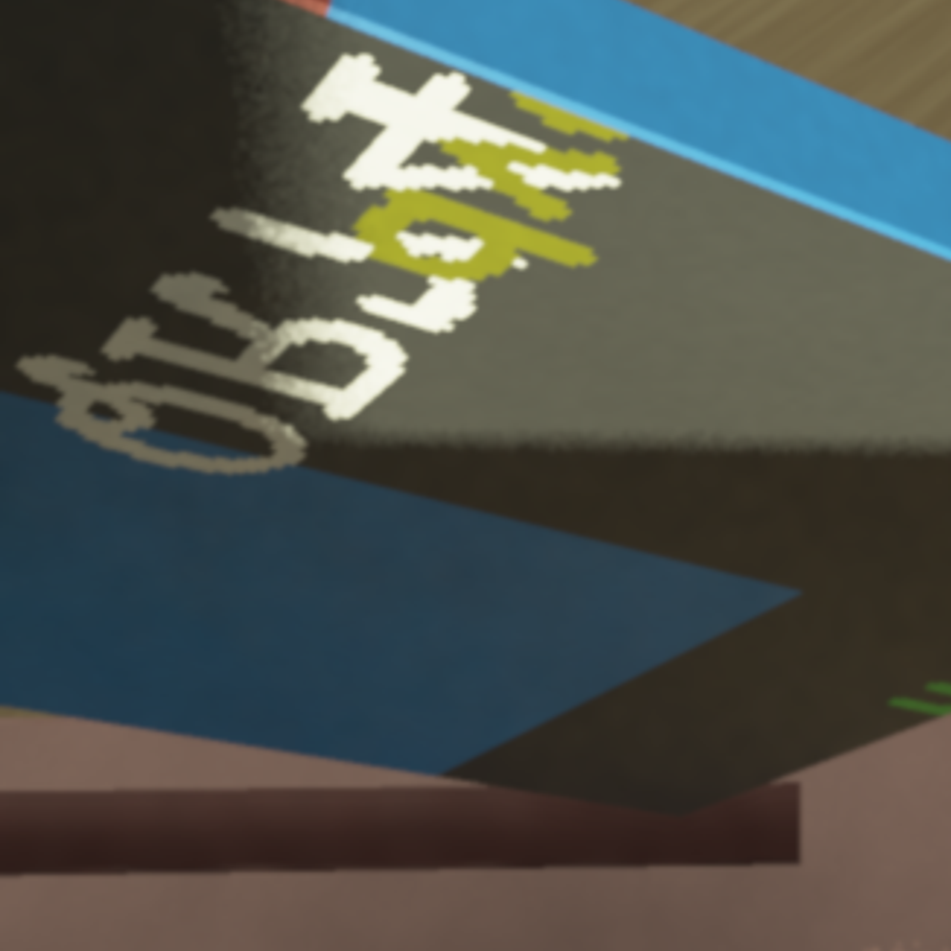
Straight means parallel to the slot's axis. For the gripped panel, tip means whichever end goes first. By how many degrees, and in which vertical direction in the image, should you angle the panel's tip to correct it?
2° up

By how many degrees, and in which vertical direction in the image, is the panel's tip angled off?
2° down

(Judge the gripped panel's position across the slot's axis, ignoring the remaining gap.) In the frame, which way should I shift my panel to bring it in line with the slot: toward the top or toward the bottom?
bottom

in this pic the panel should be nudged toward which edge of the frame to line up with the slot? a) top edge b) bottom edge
b

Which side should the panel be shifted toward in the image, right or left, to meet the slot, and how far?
Right, 1.8 mm

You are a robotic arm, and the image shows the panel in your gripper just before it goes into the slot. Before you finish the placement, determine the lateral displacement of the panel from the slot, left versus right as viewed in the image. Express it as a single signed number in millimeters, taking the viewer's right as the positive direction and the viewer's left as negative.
-1.8 mm

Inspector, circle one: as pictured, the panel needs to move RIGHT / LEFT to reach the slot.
Right

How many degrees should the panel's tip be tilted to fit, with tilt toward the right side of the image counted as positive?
34°

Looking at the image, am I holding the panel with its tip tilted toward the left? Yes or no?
Yes

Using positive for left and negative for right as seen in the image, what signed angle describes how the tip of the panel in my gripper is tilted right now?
34°
